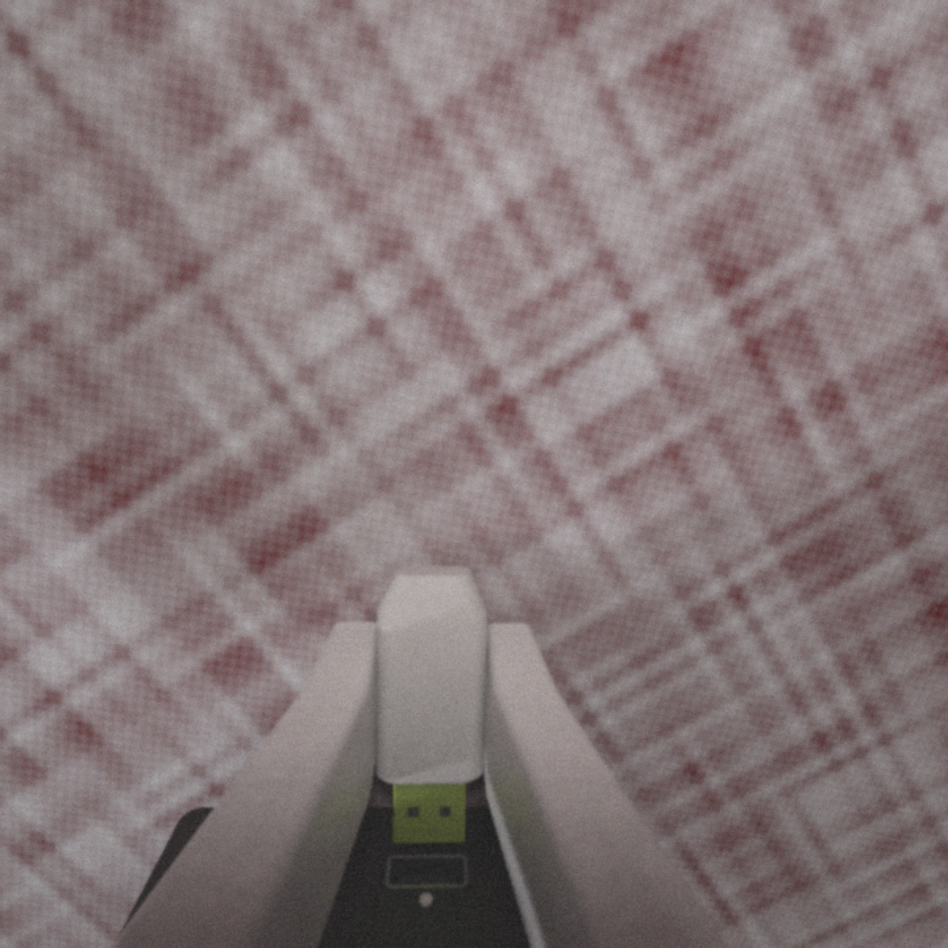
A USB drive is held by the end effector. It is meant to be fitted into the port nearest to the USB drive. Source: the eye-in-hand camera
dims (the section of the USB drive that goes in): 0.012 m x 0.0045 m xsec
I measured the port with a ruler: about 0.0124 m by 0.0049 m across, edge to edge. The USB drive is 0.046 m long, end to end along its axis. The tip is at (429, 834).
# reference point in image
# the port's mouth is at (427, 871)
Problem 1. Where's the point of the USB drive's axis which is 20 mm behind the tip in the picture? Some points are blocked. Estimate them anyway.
(430, 723)
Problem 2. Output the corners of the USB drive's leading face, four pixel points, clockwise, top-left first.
(394, 826), (463, 824), (464, 843), (392, 844)
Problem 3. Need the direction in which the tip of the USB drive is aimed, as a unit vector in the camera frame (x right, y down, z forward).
[-0.02, 0.99, 0.10]
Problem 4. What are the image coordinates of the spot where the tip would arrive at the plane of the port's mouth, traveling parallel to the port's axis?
(428, 854)
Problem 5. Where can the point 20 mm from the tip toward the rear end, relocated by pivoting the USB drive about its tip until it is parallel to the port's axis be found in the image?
(431, 735)
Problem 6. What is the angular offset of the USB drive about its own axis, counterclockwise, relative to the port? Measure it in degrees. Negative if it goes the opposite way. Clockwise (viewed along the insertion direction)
+0.8
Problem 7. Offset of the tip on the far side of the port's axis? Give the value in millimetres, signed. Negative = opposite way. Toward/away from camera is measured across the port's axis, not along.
+3.2
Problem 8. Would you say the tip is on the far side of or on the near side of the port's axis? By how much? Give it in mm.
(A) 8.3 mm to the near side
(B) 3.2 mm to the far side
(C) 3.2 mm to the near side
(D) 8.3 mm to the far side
B
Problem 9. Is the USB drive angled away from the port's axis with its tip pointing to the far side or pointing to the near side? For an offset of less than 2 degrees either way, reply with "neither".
near side
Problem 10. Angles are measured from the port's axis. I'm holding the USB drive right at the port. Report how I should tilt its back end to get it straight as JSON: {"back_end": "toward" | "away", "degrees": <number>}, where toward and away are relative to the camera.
{"back_end": "toward", "degrees": 10.0}
